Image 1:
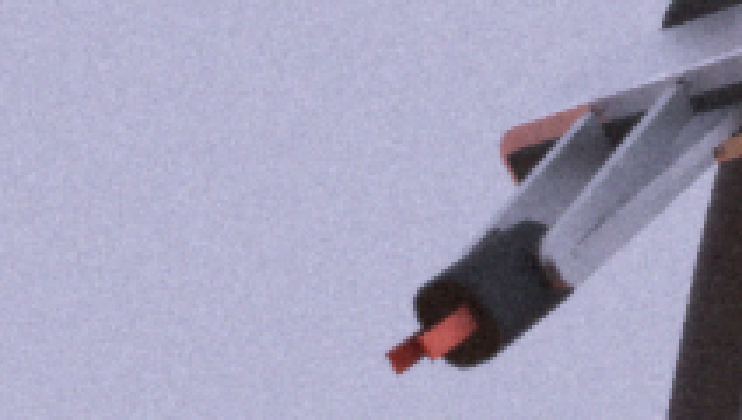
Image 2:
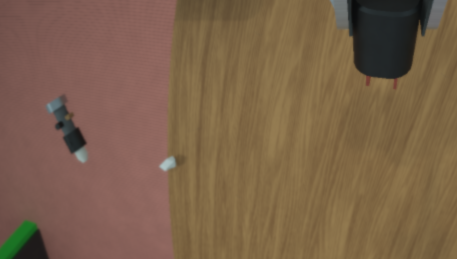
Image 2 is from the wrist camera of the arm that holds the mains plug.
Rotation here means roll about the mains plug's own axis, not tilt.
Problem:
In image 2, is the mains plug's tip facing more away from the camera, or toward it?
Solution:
away

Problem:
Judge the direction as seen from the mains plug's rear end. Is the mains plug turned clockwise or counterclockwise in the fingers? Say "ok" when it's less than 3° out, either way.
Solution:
clockwise
